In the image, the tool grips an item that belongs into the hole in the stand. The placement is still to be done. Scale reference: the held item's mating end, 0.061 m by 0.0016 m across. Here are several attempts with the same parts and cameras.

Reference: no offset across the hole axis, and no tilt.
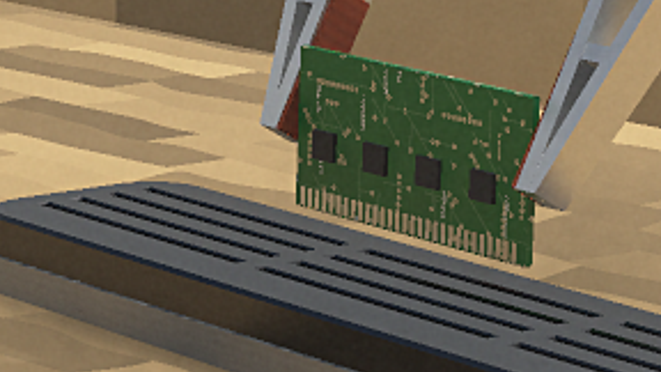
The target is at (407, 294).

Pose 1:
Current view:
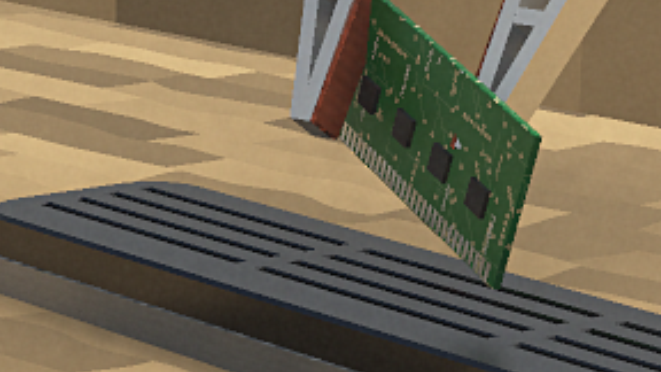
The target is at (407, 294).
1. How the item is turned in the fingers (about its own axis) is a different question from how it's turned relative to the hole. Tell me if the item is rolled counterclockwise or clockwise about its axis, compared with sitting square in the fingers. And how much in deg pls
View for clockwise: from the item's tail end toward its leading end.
clockwise, 26°
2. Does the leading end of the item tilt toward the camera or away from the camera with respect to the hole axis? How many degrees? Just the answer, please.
away, 12°
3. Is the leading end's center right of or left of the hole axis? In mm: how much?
right, 0.9 mm
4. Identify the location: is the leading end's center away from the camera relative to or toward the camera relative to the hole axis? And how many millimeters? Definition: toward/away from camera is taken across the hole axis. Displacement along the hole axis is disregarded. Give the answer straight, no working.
away, 8.9 mm

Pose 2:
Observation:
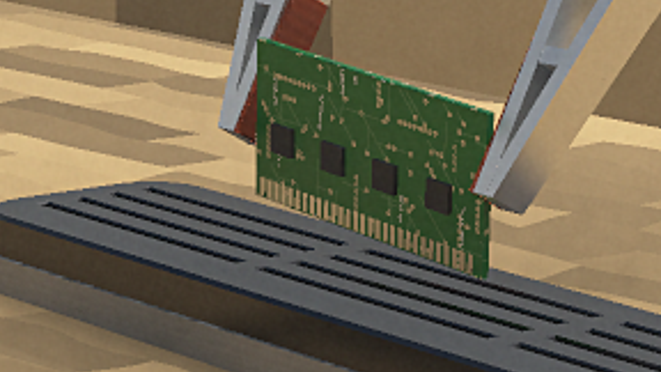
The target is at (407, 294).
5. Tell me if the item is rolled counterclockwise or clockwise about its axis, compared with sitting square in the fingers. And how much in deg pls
0°
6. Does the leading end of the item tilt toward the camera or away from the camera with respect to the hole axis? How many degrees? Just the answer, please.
away, 6°
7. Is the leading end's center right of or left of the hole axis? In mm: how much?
left, 7.6 mm
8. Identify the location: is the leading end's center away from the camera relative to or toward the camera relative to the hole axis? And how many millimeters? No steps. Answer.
toward, 0.7 mm

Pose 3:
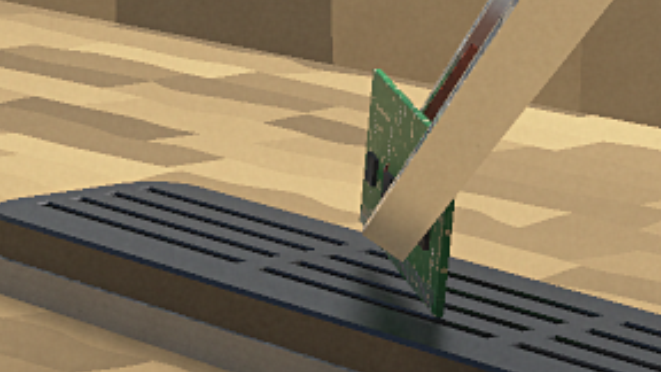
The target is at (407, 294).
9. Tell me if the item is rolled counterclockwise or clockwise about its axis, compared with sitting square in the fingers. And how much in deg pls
counterclockwise, 18°
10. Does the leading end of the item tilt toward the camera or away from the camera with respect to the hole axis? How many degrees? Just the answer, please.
away, 3°
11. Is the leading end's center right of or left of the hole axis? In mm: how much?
left, 1.6 mm
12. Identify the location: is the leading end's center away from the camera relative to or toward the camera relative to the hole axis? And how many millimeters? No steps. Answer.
away, 9.2 mm
